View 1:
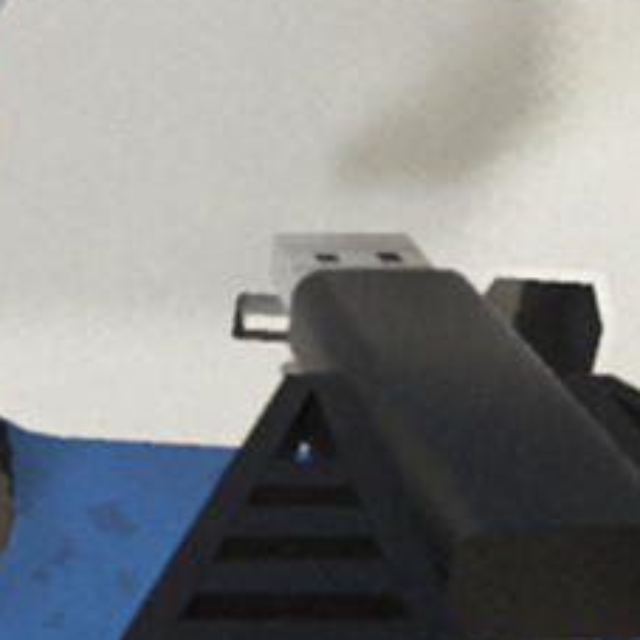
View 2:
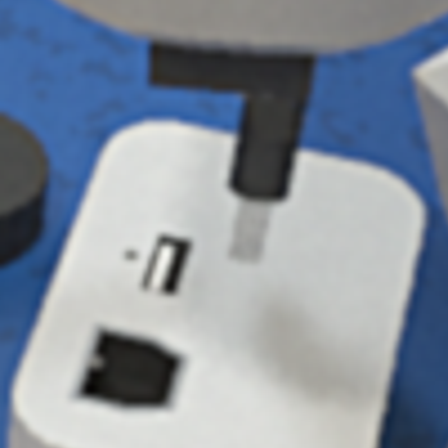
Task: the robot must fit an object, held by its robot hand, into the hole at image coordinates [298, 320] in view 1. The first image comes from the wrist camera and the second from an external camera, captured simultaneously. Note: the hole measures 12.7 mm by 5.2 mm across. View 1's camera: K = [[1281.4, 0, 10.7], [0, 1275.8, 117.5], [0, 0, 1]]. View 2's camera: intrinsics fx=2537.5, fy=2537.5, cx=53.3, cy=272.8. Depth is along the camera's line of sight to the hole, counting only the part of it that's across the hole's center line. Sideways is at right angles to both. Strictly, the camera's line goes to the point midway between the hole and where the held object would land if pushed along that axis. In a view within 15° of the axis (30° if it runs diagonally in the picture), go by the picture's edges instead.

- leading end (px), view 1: (337, 255)
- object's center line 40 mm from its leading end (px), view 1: (521, 525)
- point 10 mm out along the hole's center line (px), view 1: (324, 371)
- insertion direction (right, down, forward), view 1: [-0.02, -0.31, 0.95]
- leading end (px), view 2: (248, 235)
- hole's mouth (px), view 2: (167, 264)
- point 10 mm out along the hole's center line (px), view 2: (175, 211)
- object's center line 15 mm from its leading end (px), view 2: (264, 154)
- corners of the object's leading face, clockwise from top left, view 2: (238, 205), (269, 211), (259, 266), (227, 260)
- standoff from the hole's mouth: 8.6 mm
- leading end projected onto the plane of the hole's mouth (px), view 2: (240, 280)
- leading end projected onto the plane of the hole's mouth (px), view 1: (313, 218)
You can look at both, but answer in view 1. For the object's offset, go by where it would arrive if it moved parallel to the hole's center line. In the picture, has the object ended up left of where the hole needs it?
No
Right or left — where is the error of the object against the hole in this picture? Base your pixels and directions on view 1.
Right
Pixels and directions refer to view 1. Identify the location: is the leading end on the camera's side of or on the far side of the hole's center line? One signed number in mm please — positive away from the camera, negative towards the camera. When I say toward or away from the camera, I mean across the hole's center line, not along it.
-8.9
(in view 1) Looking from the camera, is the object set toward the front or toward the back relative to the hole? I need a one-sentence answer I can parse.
It is set toward the front.
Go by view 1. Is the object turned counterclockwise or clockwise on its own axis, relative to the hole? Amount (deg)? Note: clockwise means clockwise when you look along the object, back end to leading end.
counterclockwise, 4°
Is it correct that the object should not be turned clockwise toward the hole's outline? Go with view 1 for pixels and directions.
No
